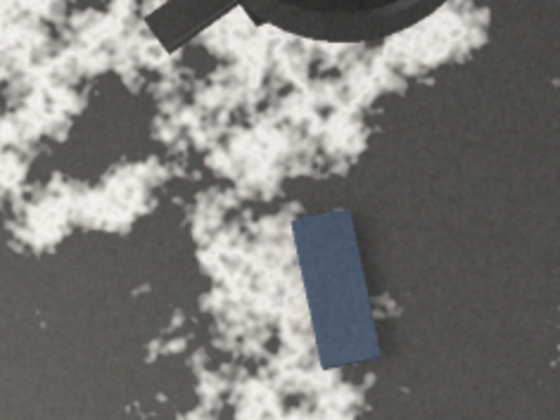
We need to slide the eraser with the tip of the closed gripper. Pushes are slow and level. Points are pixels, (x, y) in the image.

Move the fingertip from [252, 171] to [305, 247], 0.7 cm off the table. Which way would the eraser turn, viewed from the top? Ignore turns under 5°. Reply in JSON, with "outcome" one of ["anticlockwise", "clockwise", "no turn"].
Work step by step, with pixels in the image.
In the image, it goes mostly down.
The center of mass is at [336, 289].
The push's line passes through the center of mass.
Pushing down, through the center of mass, slides it with almost no turn.
Answer: {"outcome": "no turn"}
